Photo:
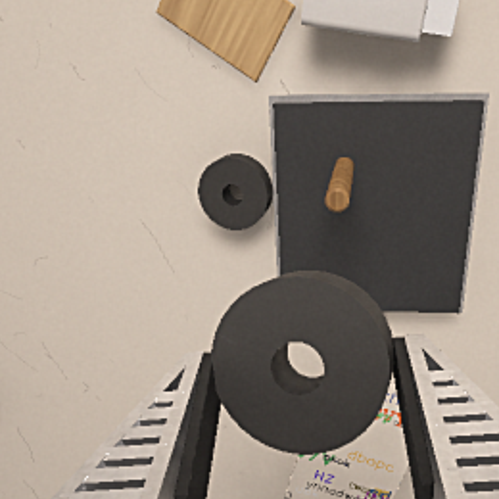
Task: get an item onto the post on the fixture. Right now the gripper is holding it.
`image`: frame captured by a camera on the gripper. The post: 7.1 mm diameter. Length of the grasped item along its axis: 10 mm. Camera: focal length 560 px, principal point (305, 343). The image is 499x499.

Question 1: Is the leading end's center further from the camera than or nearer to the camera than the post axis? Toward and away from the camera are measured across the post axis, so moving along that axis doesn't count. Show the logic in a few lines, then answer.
Leading end at (311, 353), post at (337, 201)
Gap along the axis ≈ 81.0 mm
Pushed straight on, it lands at (337, 221)
Its miss has a component of 20.1 px further from the camera
Scale that way ≈ 3.34 px/mm
Offset = 20.1 / 3.34 = 6.0 mm
Final answer: further

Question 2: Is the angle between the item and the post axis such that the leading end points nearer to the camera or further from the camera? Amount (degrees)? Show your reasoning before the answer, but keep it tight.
Leading end at (311, 353)
10 mm back along its center line: (297, 368)
If it were straight, that would be at (305, 384)
The difference has a component of 12.3 px nearer to the camera
At about 5.4 px/mm, that's 12.3 / 5.4 = 2.3 mm
Its rear end leans asin(2.3 / 10) = 13° that way, so its leading end points further from the camera
Final answer: 13 deg further
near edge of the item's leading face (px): (331, 273)
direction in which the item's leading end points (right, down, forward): [0.23, -0.22, 0.95]
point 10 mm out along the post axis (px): (335, 210)
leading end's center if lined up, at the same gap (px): (310, 321)
